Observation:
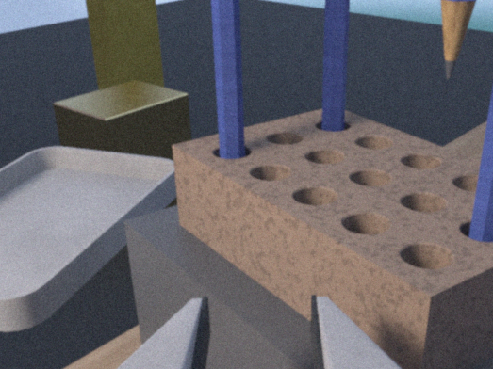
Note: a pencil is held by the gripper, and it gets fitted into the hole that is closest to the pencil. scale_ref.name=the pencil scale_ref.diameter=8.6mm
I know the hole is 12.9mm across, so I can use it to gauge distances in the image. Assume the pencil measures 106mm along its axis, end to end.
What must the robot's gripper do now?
It's lined up and straight, so guide it straight in.
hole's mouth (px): (426, 255)
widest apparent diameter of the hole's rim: 53 px
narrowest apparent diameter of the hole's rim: 25 px
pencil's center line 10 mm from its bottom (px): (454, 30)
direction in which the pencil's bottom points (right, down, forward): [0.00, 0.85, 0.53]
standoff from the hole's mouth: 0.0435 m
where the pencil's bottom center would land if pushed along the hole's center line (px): (427, 252)
